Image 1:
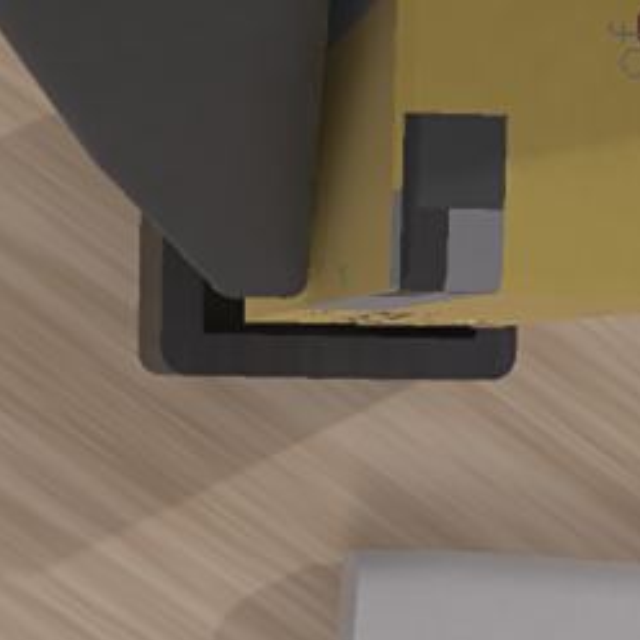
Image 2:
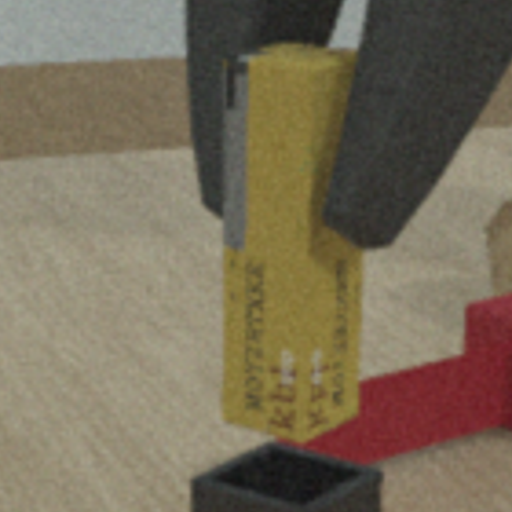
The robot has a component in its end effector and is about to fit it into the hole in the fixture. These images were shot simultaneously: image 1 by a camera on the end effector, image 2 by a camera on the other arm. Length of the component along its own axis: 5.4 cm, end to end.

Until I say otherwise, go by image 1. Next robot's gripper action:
It's lined up and straight, so slide it straight in.
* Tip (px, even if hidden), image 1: [373, 194]
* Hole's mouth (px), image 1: [343, 196]
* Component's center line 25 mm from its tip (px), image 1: [454, 156]
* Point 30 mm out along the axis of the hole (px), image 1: [427, 150]
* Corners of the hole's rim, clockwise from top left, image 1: [207, 50], [484, 59], [476, 339], [202, 333]
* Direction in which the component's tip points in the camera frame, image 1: [-0.09, -0.10, 0.99]
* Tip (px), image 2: [289, 420]
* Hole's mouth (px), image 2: [287, 475]
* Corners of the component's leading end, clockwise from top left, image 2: [227, 423], [279, 399], [351, 418], [301, 443]
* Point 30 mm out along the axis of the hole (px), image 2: [292, 283]
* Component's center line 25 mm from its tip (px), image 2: [294, 257]
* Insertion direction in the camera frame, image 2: [0.00, 0.93, 0.38]
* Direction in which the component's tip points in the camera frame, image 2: [0.00, 0.93, 0.38]
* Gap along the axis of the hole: 9 mm
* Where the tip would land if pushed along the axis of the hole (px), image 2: [288, 477]
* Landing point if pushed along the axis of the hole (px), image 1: [351, 206]
